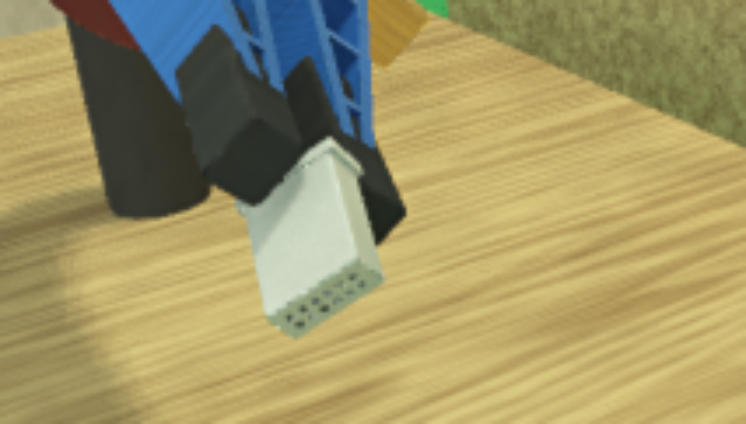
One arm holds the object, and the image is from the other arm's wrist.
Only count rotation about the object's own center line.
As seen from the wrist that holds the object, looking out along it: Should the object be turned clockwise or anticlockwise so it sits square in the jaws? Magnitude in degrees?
Clockwise, 11°

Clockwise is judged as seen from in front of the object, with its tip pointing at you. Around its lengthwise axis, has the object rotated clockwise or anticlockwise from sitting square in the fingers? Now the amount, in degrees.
Clockwise, 11°

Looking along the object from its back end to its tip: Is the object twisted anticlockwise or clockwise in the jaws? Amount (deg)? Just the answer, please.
Anticlockwise, 11°

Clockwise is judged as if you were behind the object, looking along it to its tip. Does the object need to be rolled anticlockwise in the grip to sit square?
No
